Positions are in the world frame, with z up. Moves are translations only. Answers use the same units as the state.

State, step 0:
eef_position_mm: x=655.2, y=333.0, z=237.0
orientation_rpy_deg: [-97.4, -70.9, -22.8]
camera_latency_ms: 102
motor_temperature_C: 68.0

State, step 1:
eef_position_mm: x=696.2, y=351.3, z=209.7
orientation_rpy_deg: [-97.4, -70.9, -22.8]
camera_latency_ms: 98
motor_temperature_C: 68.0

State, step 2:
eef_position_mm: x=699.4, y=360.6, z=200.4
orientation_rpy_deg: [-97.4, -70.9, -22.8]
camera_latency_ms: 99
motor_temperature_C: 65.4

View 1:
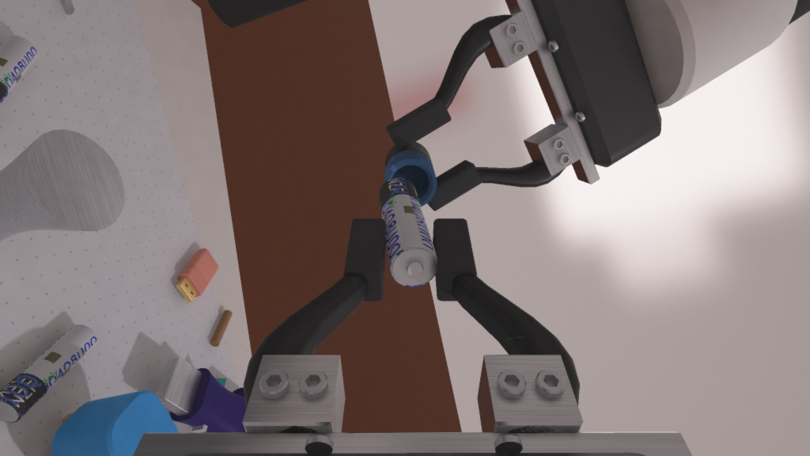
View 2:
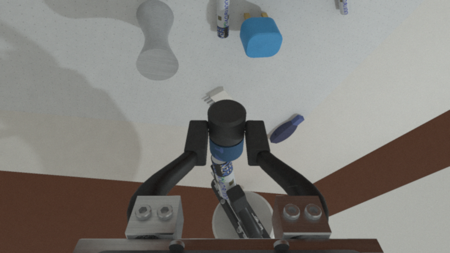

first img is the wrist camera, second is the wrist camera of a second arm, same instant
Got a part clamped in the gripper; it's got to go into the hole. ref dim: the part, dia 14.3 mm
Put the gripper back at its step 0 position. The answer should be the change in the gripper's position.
x=-44.2, y=-27.6, z=36.6

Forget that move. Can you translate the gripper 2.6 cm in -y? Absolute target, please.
x=699.4, y=334.6, z=200.4
